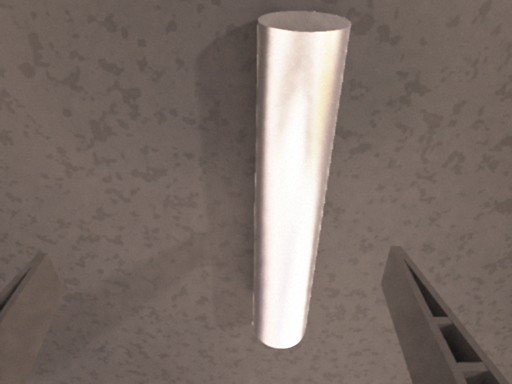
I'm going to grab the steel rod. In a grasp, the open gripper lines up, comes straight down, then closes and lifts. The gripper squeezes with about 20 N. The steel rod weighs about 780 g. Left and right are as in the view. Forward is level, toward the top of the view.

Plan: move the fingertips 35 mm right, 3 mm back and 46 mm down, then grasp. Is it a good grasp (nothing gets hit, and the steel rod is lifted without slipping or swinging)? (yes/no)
yes

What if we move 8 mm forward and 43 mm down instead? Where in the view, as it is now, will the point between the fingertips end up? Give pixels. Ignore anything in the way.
(226, 172)
